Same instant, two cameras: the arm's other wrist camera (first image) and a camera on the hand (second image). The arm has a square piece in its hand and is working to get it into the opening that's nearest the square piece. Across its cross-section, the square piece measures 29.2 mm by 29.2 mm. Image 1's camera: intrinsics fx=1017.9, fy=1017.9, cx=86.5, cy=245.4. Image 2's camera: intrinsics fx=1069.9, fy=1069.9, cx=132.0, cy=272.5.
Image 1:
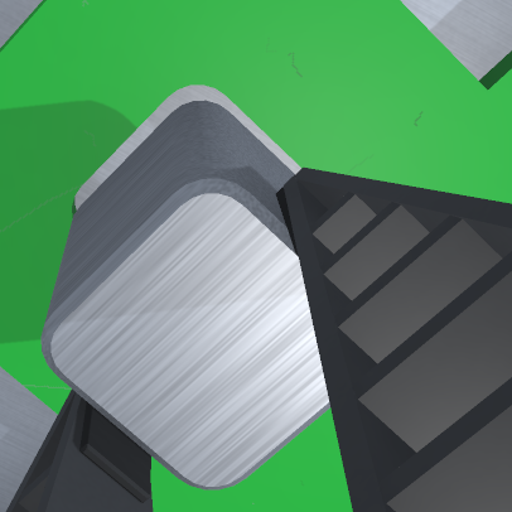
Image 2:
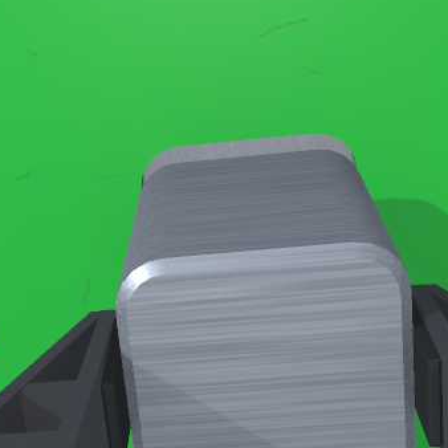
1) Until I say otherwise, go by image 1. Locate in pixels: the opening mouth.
(197, 210)
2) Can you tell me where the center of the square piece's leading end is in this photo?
(200, 226)
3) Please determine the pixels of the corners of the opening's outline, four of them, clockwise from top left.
(196, 67), (342, 207), (198, 339), (55, 212)
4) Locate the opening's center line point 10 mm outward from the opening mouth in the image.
(199, 232)
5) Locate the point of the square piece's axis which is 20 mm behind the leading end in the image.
(205, 280)
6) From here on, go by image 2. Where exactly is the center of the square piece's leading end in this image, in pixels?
(254, 258)
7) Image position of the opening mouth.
(253, 243)
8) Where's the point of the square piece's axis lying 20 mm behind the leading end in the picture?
(260, 316)
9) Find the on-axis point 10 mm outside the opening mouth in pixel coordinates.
(256, 267)
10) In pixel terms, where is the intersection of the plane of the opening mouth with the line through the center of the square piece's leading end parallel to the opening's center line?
(252, 241)
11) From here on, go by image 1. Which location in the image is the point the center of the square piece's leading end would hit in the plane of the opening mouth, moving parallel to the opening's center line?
(198, 210)
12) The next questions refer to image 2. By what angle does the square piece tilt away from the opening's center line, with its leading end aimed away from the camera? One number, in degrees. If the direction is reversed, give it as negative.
0
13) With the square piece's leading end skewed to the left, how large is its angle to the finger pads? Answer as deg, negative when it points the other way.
0
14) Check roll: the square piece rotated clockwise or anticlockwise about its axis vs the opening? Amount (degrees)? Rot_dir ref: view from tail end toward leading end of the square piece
0°
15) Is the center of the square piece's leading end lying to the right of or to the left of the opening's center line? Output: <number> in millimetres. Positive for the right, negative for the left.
0
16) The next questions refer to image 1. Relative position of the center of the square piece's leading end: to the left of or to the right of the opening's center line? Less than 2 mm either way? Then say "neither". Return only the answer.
neither
